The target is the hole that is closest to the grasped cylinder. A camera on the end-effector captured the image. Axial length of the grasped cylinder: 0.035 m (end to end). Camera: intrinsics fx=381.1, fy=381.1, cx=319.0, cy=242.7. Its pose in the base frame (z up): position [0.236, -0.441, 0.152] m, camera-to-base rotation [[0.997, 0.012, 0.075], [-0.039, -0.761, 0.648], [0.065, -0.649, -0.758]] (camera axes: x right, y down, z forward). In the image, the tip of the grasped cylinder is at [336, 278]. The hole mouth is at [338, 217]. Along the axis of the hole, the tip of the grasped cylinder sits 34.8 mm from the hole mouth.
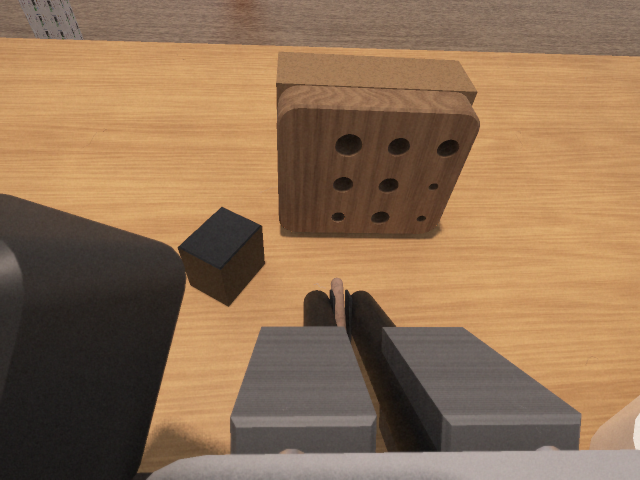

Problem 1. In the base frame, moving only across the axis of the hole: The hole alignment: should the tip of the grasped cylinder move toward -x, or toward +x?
+x

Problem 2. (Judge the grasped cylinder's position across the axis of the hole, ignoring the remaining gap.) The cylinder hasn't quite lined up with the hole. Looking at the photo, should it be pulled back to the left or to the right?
It should be pulled back to the right.

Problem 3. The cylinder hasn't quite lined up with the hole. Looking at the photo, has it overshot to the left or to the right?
It has overshot to the left.

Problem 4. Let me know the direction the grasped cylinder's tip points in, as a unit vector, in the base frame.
[0.01, 1.00, 0.03]

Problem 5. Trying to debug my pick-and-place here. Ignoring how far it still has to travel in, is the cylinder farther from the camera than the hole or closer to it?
Farther

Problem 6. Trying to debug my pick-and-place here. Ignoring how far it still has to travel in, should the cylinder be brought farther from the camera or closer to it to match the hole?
Closer

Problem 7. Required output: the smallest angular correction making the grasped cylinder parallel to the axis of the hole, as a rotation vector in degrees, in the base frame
[-2, 0, 1]

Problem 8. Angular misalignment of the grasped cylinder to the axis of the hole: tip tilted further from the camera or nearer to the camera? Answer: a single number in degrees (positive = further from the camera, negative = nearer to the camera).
-1.8

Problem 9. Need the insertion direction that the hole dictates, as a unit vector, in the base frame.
[0.00, 1.00, 0.00]

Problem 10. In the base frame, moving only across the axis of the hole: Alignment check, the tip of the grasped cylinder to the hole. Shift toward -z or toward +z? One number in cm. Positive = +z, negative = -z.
+0.39
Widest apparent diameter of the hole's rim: 13 px
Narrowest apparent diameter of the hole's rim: 9 px
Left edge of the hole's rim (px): [331, 218]
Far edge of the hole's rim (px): [338, 221]
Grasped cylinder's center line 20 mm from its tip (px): [338, 318]
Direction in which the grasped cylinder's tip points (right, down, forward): [-0.02, -0.78, 0.62]
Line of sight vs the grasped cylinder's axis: 56.9°
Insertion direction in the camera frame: [-0.04, -0.76, 0.65]
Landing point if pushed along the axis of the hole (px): [331, 222]
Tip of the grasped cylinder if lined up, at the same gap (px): [343, 273]
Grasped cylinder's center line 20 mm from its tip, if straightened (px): [339, 318]
